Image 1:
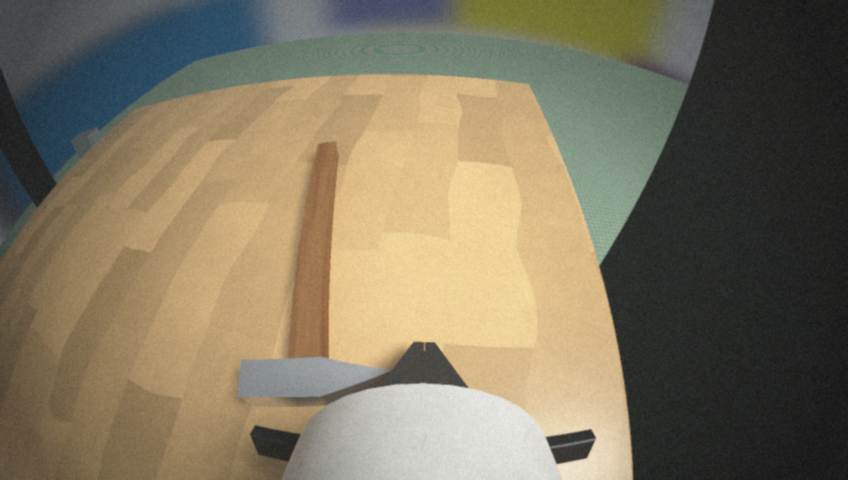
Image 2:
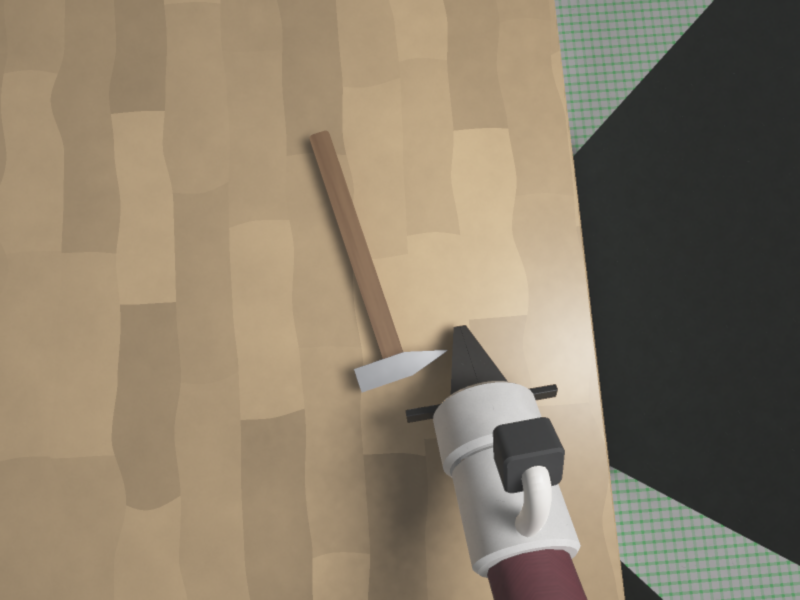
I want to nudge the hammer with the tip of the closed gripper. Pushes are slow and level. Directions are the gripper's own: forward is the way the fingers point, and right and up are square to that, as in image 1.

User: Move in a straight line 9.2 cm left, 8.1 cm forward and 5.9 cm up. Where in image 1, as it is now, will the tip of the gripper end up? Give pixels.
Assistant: (304, 214)

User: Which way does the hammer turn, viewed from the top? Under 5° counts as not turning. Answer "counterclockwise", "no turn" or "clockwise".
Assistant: counterclockwise

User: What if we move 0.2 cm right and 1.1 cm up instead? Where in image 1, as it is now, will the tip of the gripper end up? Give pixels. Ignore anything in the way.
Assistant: (427, 327)

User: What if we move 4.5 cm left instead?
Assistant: (342, 342)

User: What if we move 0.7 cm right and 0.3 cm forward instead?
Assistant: (436, 341)

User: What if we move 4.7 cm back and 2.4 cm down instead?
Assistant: (423, 439)

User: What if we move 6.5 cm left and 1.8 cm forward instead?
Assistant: (317, 325)

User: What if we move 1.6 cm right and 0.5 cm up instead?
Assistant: (455, 336)

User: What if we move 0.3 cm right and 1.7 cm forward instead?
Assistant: (429, 330)
